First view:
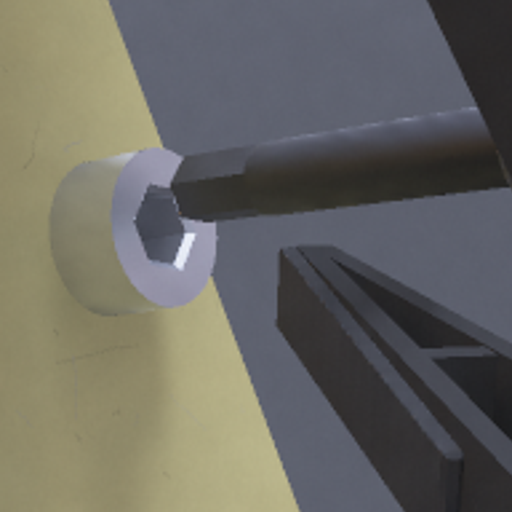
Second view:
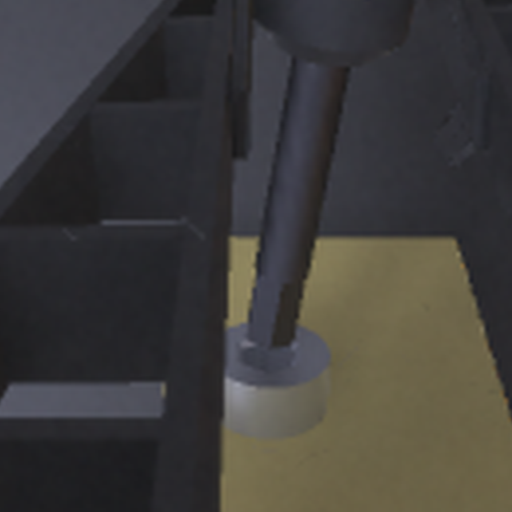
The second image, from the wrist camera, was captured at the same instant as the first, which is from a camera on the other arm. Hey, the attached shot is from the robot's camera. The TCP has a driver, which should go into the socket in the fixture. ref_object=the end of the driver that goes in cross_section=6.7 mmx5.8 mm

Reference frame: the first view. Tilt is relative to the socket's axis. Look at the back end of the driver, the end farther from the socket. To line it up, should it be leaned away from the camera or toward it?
Away

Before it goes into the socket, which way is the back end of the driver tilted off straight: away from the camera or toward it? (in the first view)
The back end is tilted 7° toward the camera.

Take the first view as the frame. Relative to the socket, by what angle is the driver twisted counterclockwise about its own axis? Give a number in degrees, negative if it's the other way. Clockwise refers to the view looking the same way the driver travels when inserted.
-1

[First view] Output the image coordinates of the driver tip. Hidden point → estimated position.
(192, 190)

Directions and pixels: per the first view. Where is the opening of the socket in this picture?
(165, 227)

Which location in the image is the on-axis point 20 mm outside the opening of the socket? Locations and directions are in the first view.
(338, 195)

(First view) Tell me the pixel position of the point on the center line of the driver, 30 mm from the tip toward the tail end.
(450, 152)

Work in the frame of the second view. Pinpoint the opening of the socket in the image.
(269, 353)

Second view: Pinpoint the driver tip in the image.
(269, 337)

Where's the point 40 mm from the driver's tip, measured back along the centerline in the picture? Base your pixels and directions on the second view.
(326, 38)

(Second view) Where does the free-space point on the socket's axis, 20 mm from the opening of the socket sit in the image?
(274, 216)

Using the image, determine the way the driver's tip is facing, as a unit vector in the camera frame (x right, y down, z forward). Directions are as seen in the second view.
[-0.18, 0.94, 0.29]

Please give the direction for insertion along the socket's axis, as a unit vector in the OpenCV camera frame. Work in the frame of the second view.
[-0.05, 0.95, 0.31]

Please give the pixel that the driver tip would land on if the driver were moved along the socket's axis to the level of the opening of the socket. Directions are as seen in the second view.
(268, 366)

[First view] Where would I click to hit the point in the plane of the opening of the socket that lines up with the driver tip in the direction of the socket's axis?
(156, 197)
